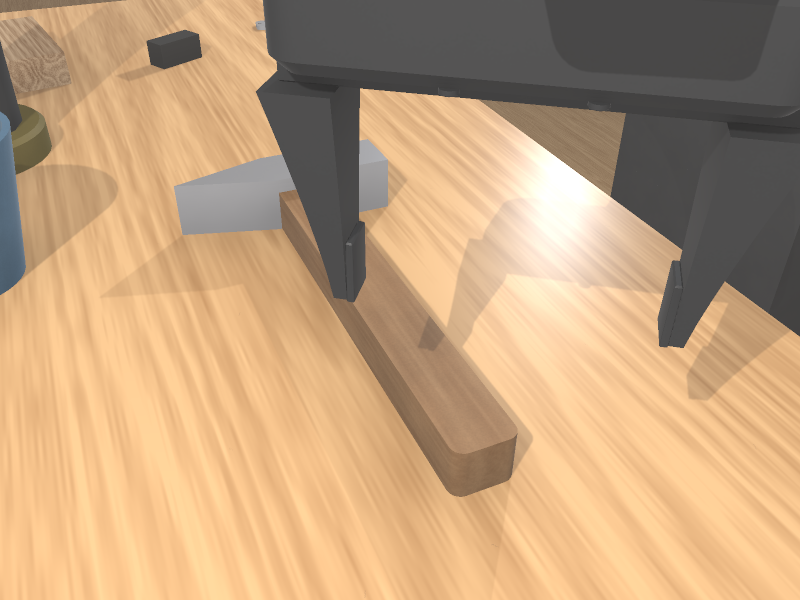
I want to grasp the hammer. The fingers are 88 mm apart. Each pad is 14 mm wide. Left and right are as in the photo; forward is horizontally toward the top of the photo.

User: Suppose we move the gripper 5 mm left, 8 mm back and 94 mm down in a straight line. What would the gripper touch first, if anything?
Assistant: The table
